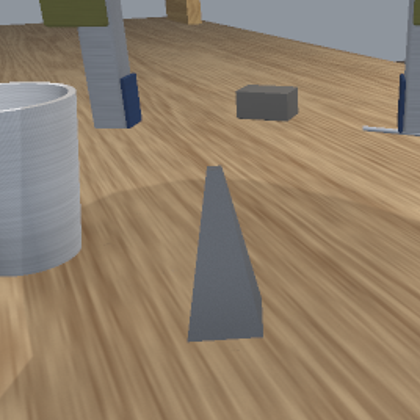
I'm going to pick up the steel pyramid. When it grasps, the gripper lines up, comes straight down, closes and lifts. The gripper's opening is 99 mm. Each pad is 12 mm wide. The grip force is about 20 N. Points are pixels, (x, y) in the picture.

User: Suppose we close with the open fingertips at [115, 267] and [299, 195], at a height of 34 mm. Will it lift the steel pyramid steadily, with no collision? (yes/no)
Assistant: no
